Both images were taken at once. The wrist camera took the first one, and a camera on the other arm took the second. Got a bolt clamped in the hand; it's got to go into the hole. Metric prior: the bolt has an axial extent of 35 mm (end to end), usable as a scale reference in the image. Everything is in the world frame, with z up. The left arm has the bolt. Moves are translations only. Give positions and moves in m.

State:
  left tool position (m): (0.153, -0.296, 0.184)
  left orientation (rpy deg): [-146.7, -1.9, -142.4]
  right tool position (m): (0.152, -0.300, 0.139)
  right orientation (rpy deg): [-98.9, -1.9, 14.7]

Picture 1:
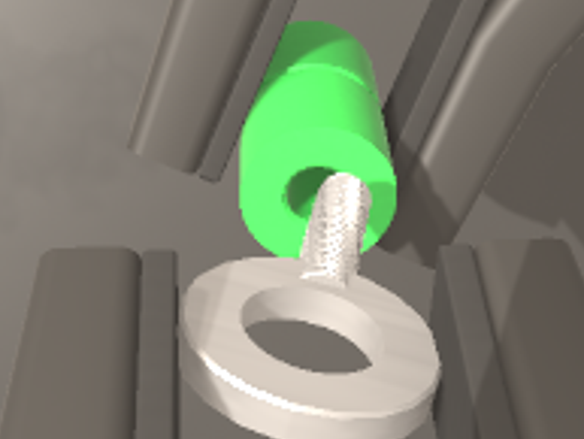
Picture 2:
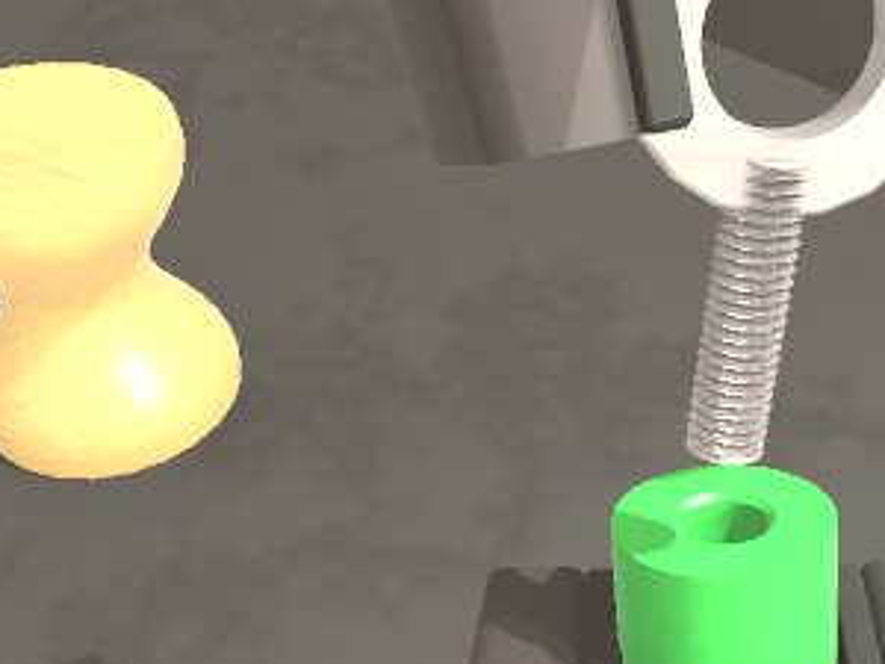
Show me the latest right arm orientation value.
[-98.9, -1.9, 14.7]
